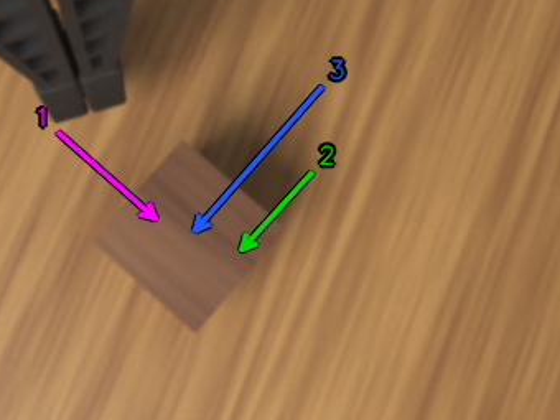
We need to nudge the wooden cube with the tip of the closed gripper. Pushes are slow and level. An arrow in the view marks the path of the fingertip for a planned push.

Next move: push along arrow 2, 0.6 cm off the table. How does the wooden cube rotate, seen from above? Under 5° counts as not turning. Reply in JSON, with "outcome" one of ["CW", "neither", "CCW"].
{"outcome": "CW"}
